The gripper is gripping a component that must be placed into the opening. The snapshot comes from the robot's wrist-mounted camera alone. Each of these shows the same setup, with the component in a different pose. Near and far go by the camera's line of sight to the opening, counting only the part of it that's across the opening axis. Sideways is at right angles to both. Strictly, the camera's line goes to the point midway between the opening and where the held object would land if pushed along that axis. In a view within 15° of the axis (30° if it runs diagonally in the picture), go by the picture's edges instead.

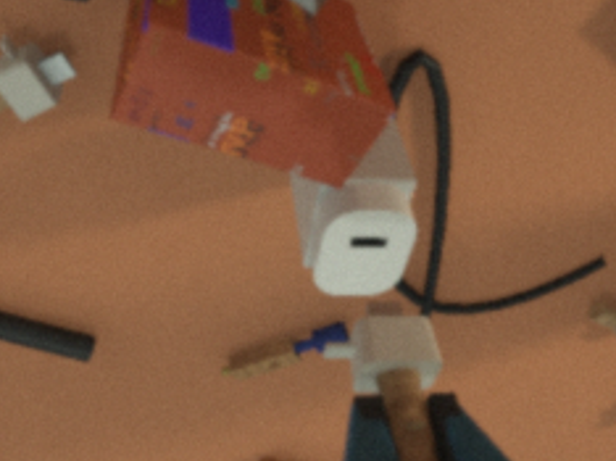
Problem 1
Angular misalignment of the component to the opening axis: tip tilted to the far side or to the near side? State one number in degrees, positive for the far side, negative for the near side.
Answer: 0
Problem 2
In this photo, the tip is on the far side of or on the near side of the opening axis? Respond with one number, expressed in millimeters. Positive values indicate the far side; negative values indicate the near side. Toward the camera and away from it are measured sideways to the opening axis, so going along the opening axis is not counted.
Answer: 0
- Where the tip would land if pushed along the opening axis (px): (368, 242)
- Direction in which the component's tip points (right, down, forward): [0.00, -0.79, 0.61]

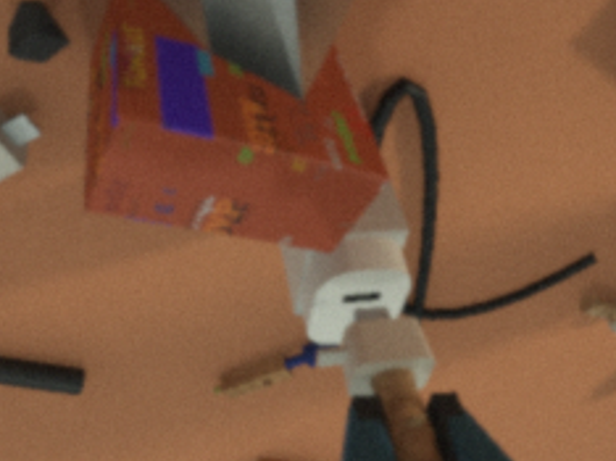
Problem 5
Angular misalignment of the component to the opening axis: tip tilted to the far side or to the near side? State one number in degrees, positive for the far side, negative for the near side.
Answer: +7
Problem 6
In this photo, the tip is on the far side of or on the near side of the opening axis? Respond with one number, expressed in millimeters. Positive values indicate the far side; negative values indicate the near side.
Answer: -3
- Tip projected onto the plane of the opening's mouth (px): (364, 289)
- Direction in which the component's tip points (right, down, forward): [-0.08, -0.74, 0.67]

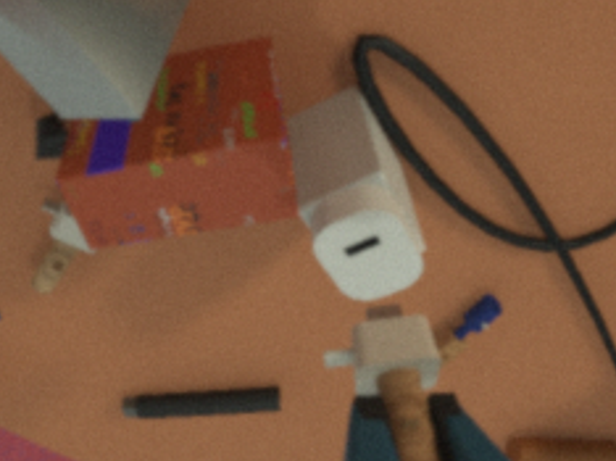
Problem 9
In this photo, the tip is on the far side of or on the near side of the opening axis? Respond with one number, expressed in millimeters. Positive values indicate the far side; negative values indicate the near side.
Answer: -1
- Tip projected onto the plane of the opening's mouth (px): (369, 242)
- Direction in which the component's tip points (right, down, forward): [0.01, -0.76, 0.65]

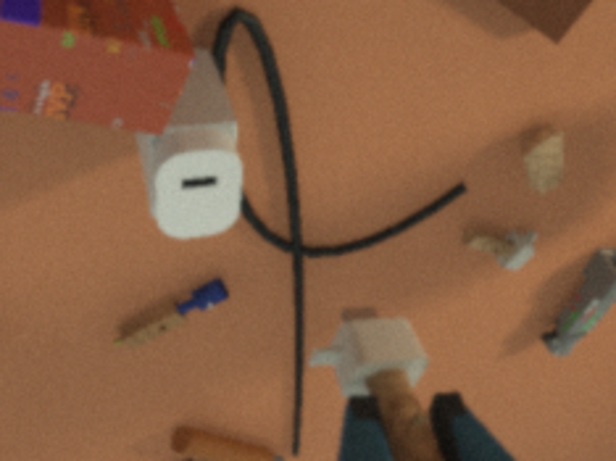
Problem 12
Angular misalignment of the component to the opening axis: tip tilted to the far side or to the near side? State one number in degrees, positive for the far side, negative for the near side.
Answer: +3
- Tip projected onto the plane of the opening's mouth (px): (296, 167)
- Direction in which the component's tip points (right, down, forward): [-0.17, -0.74, 0.65]

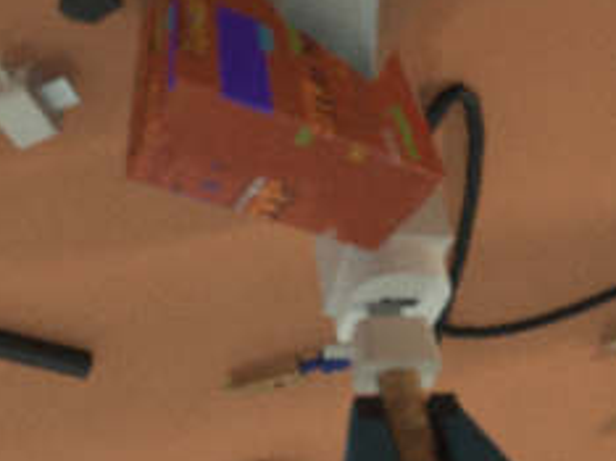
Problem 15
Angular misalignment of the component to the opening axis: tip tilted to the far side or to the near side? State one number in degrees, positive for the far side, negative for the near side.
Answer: +3
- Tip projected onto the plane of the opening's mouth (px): (382, 304)
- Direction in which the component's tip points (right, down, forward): [0.00, -0.79, 0.61]

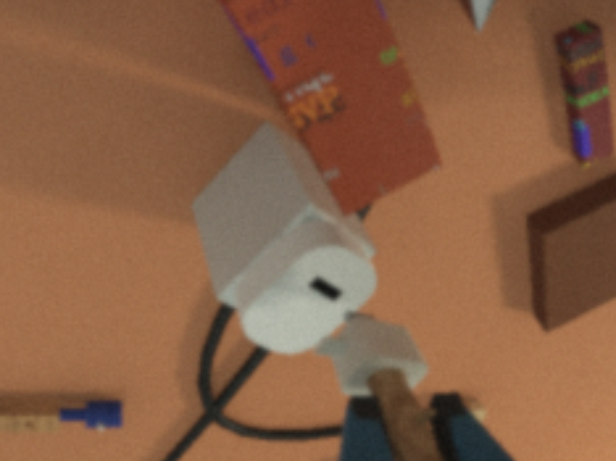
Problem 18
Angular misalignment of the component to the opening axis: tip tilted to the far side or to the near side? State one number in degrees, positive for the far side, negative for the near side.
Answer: -2
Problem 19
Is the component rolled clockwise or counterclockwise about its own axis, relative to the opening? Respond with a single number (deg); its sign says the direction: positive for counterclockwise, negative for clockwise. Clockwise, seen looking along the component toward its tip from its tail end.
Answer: +16
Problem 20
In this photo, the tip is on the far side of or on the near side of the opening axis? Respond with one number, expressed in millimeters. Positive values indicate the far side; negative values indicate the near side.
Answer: +8
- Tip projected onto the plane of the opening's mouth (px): (352, 302)
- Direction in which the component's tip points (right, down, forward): [-0.14, -0.69, 0.70]

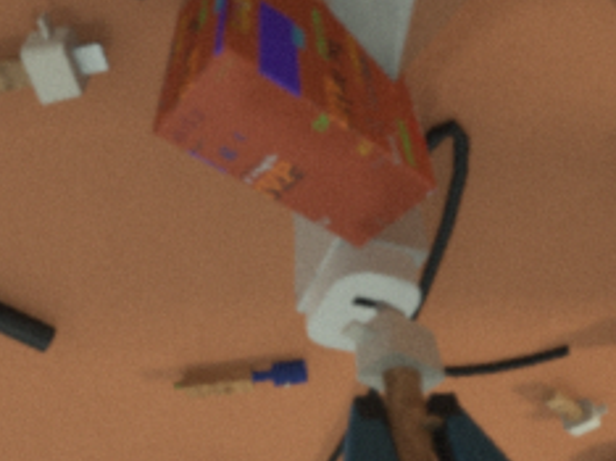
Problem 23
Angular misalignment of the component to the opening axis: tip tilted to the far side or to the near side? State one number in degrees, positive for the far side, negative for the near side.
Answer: +2
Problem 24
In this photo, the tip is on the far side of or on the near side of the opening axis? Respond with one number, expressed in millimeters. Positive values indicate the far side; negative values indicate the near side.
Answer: -8
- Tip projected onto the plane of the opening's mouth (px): (387, 283)
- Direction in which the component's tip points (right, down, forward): [0.06, -0.76, 0.65]

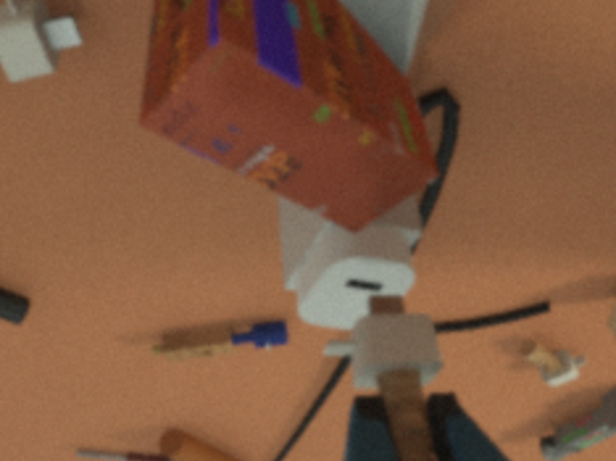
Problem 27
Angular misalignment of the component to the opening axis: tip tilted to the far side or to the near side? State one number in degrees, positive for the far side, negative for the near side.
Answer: -1
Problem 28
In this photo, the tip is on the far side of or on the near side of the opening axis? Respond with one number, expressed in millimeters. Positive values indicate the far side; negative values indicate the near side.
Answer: -7
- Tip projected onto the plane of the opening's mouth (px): (379, 267)
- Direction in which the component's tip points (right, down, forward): [-0.01, -0.86, 0.52]
